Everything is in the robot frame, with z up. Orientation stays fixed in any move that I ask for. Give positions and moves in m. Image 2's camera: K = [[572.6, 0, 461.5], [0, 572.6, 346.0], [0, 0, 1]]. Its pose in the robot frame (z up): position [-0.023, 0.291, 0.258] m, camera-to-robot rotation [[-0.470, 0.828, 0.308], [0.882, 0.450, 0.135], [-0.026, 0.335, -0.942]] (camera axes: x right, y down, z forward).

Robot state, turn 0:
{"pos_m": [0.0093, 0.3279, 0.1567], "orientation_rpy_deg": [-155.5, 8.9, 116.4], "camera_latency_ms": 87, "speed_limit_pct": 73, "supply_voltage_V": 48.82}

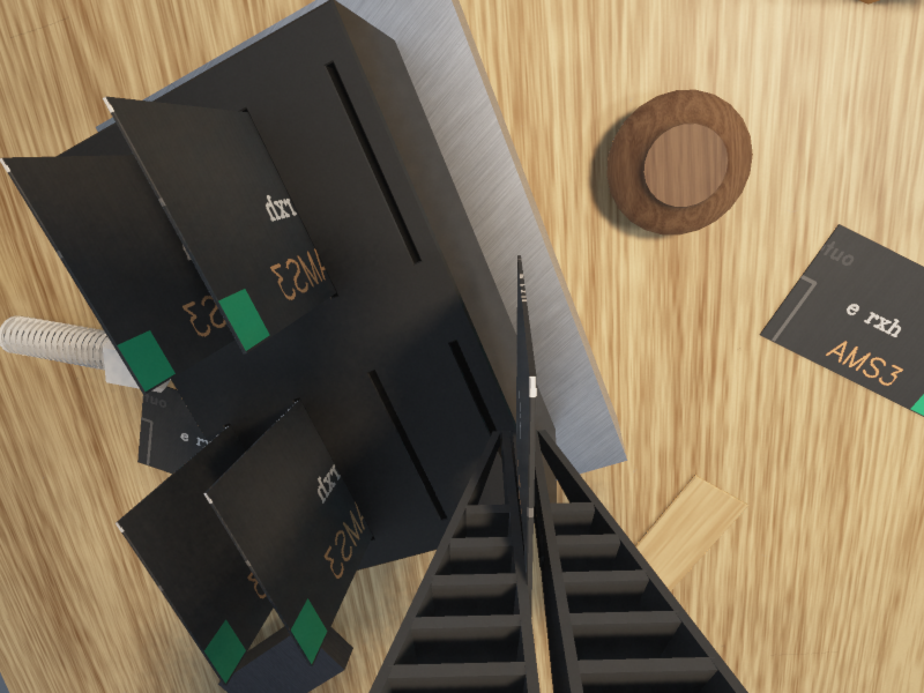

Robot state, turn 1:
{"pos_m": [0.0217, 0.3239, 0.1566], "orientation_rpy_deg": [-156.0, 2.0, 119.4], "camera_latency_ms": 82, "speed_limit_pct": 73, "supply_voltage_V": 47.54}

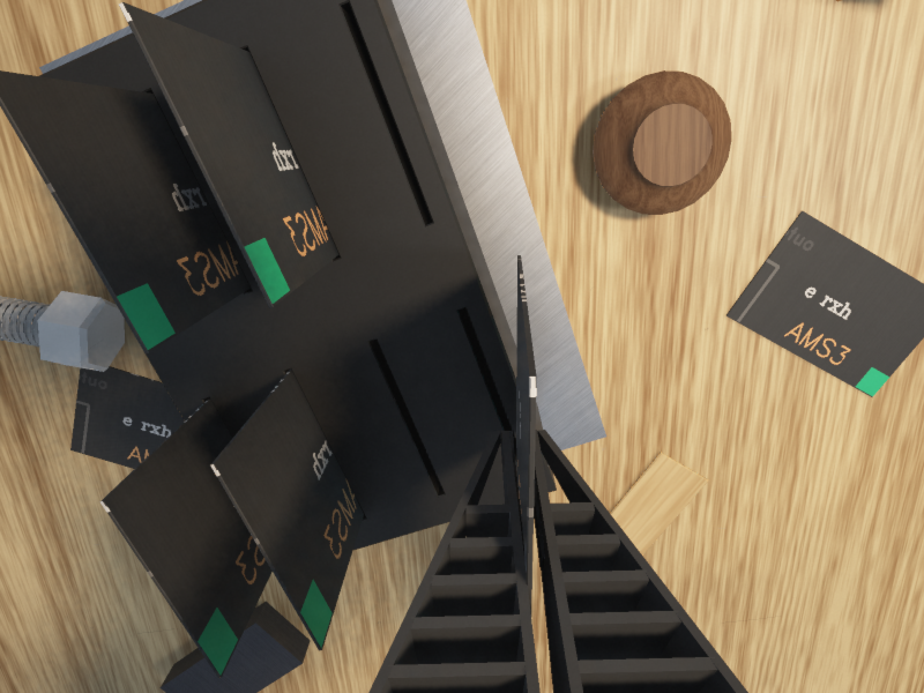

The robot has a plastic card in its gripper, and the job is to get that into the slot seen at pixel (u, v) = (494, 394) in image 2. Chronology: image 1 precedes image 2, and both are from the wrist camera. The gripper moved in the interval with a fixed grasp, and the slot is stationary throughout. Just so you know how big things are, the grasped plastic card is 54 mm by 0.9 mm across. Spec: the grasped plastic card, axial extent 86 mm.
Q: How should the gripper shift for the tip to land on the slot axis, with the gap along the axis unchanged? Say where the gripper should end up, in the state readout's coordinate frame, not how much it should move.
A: [0.0377, 0.3249, 0.1566]

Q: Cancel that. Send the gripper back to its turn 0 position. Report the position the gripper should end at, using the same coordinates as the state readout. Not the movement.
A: [0.0093, 0.3279, 0.1567]
